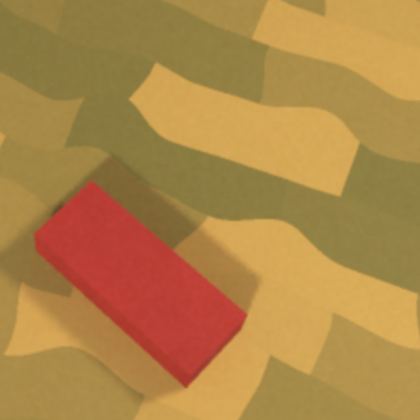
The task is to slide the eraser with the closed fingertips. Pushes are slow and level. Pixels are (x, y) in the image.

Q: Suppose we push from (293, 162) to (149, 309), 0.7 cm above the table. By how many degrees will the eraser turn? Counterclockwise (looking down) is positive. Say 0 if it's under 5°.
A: -37
